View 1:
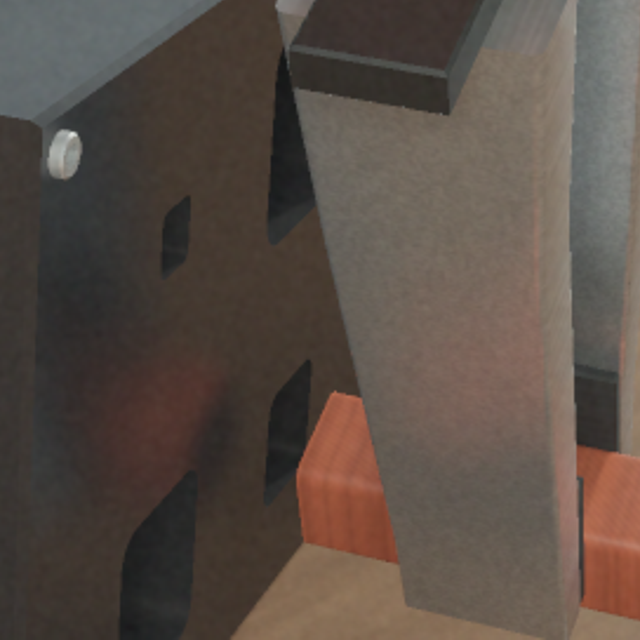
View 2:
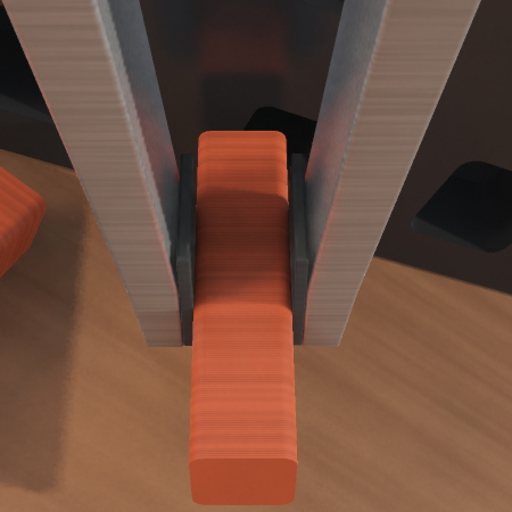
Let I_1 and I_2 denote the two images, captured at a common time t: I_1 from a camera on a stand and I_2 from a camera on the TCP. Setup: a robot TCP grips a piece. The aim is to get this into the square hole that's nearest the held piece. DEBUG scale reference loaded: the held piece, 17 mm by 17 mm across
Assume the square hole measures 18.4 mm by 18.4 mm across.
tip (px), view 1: [319, 467]
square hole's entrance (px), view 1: [288, 432]
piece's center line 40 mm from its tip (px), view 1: [588, 527]
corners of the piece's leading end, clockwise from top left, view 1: [335, 385], [342, 461], [304, 549], [295, 473]
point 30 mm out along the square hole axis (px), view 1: [481, 474]
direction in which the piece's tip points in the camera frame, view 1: [-0.94, -0.17, 0.29]
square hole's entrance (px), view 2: [282, 146]
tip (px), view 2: [242, 161]
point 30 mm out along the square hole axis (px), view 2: [285, 260]
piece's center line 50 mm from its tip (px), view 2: [242, 374]
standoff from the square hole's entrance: 8.2 mm
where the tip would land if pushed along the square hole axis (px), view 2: [242, 132]
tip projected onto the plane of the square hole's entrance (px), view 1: [266, 455]
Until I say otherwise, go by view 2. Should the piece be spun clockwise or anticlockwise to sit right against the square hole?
clockwise
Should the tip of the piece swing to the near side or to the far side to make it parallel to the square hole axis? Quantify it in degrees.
0 degrees
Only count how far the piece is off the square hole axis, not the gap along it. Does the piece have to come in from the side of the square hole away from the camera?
No
